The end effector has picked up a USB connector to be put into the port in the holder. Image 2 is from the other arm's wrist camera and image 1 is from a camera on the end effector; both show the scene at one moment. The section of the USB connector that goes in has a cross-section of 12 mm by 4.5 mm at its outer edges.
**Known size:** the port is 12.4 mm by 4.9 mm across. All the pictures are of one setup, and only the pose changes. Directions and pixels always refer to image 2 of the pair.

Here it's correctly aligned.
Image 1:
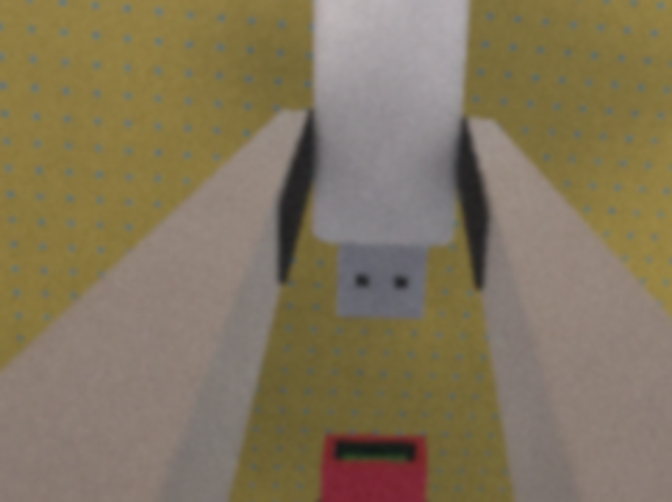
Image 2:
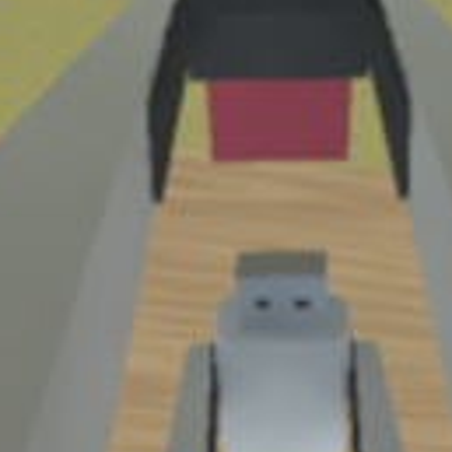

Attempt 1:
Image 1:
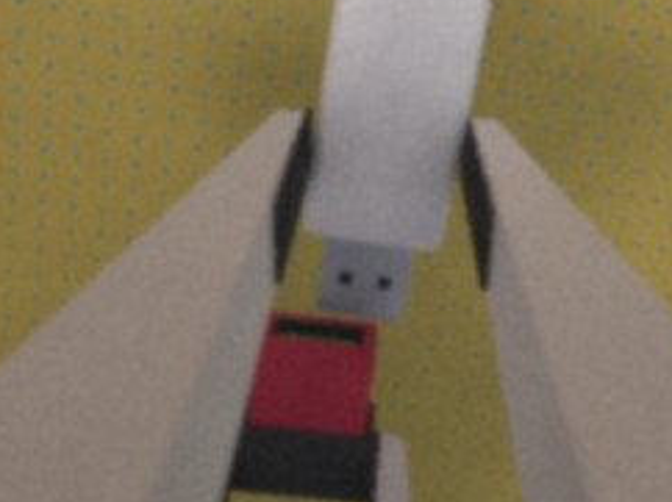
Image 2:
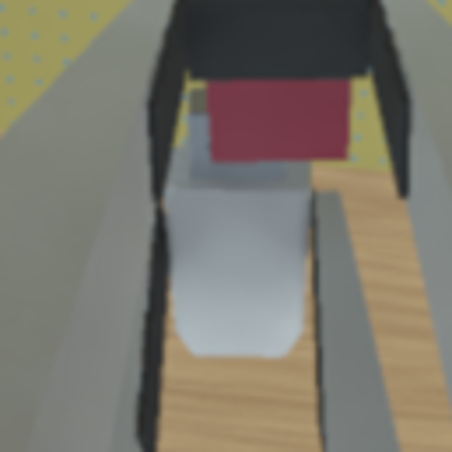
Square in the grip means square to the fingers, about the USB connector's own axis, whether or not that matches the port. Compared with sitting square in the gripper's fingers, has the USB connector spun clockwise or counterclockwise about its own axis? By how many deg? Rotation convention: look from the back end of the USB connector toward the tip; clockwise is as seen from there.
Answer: Counterclockwise, 0.9°

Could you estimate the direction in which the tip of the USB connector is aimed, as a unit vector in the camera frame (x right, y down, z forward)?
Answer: [0.03, -0.70, -0.71]

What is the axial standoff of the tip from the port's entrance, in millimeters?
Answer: 0 mm

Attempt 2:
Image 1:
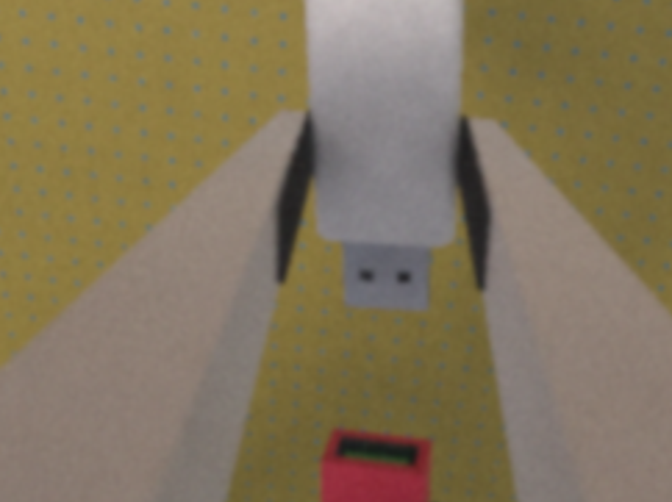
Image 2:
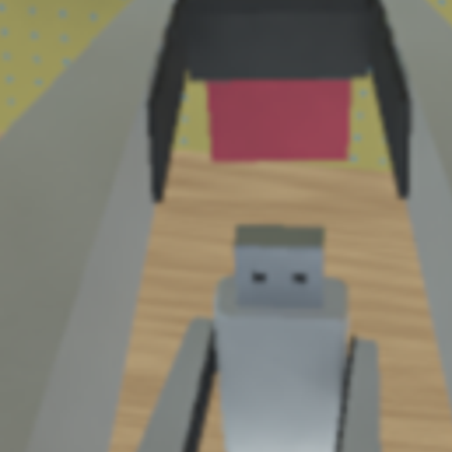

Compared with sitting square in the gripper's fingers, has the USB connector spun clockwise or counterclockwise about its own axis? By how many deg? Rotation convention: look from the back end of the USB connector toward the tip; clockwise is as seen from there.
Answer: Clockwise, 5.7°

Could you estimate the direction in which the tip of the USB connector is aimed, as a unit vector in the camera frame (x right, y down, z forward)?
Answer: [-0.01, -0.78, -0.63]

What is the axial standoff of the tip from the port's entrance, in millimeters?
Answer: 23 mm

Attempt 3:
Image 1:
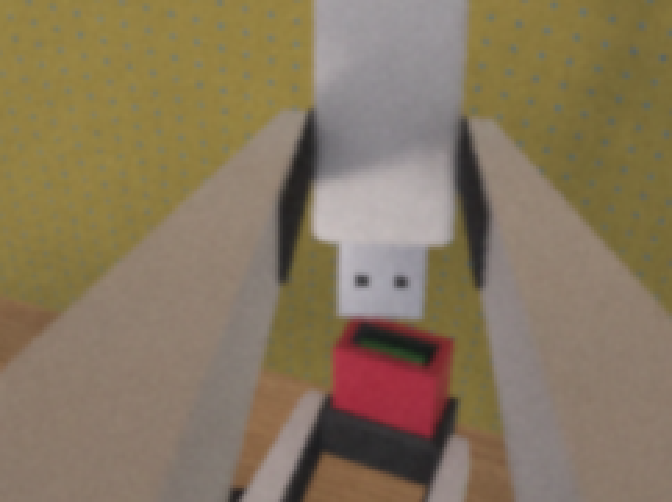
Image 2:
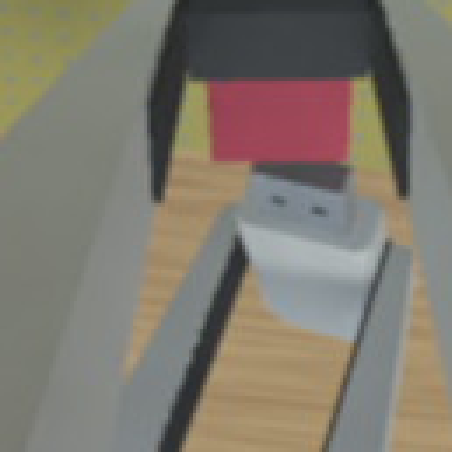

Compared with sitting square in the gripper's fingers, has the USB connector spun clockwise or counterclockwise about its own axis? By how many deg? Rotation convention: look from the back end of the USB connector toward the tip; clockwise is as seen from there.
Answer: 0.0°

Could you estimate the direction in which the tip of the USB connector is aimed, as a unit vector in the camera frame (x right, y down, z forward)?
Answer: [-0.09, -0.50, -0.86]

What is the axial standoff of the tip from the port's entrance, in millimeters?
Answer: 6 mm

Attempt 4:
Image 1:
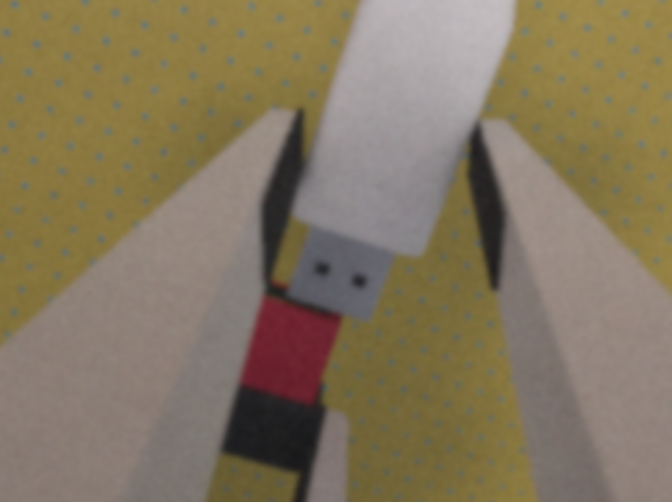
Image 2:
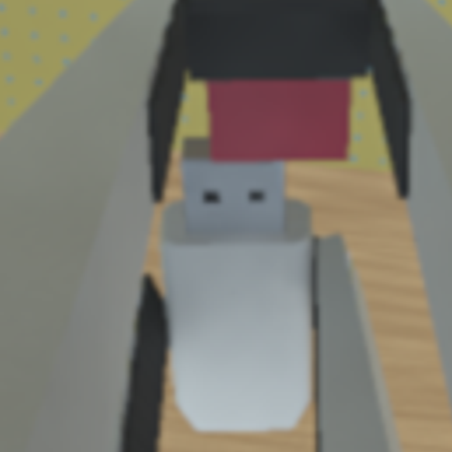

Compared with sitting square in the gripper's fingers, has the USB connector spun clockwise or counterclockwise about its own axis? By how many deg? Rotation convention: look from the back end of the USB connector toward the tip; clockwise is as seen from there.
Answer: Clockwise, 0.6°

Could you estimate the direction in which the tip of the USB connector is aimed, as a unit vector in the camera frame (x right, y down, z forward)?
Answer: [0.00, -0.77, -0.64]

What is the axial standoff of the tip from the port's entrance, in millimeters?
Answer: 1 mm
